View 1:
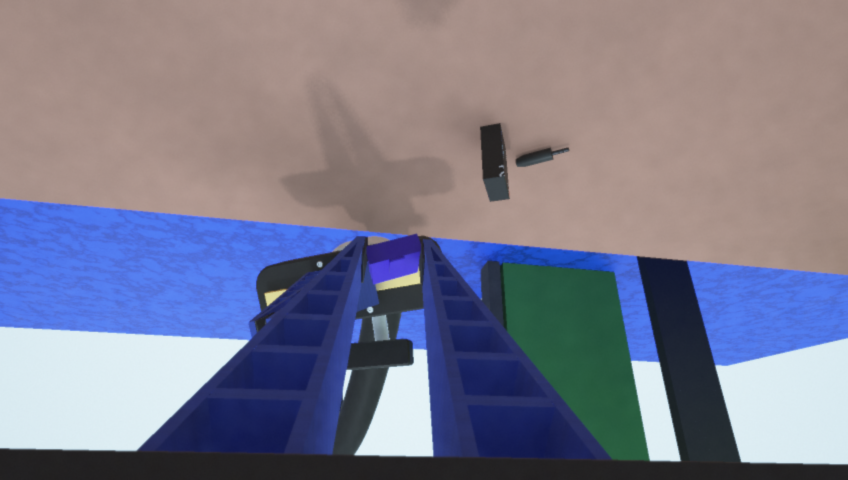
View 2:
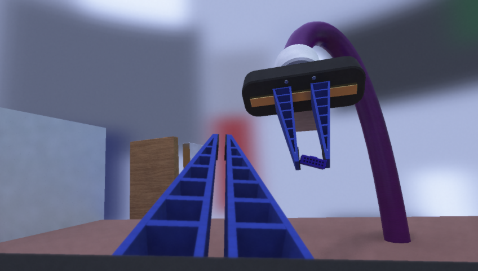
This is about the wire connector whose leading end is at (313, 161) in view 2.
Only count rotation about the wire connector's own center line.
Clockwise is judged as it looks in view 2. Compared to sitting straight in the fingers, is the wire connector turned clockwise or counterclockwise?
clockwise

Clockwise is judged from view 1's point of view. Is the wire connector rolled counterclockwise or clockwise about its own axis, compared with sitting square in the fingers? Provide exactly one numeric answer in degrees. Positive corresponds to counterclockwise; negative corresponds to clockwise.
19

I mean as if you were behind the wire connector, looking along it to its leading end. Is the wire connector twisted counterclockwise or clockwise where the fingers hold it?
counterclockwise
